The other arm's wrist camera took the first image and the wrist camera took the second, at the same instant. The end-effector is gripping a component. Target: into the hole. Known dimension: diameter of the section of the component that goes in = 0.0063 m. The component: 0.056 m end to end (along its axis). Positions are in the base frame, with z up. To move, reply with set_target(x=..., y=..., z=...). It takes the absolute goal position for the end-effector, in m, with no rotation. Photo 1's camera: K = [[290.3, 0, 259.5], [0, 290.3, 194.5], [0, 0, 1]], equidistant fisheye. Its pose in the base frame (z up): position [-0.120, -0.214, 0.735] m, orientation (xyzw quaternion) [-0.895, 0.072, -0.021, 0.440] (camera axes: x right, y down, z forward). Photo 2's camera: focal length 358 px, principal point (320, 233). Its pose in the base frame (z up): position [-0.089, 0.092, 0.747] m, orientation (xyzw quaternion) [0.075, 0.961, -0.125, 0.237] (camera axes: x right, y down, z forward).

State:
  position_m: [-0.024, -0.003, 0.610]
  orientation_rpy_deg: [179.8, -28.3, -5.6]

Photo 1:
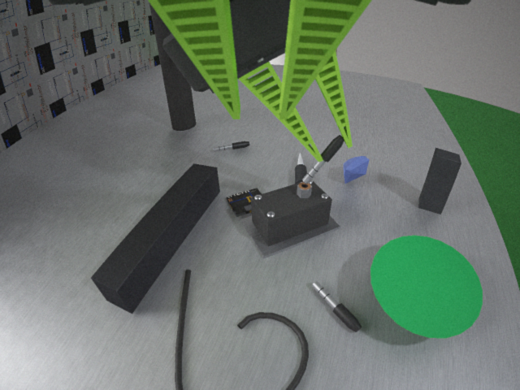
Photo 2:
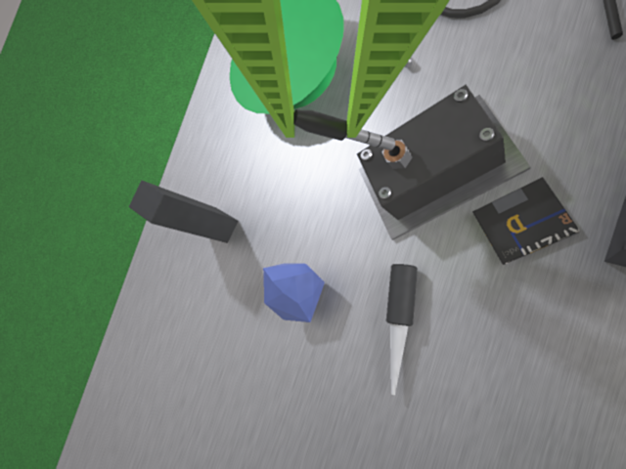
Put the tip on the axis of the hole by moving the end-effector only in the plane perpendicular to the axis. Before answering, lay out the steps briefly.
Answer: Now at [-0.024, -0.003, 0.610]
Move by [0.001, 0.001, 0.000]
x: -0.024 + 0.001 = -0.023
y: -0.003 + 0.001 = -0.002
z: 0.610 + 0.000 = 0.610
So: set_target(x=-0.023, y=-0.002, z=0.610)
